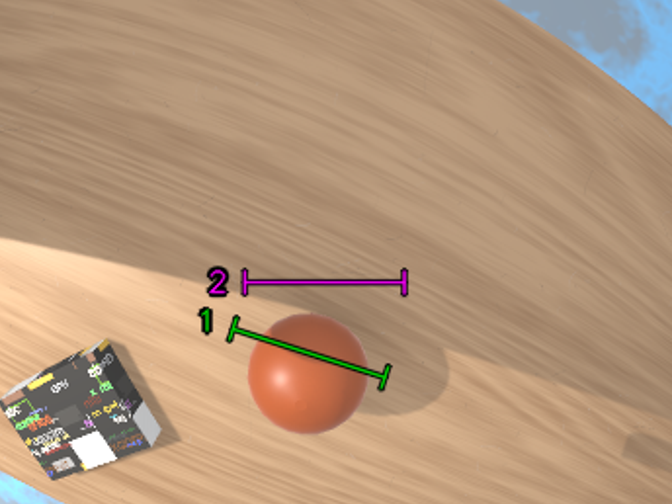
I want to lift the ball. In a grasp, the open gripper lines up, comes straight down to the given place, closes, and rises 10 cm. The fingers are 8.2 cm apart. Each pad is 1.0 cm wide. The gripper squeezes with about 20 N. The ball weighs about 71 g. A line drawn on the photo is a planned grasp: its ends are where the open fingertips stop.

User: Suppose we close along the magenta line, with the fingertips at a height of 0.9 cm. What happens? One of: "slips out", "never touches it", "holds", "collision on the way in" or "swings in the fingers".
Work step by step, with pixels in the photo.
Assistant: Open fingertips: (244, 282) and (404, 282)
Way in: clear.
Between the pads: nothing. They close 0.6 cm to the side of it.
Answer: never touches it
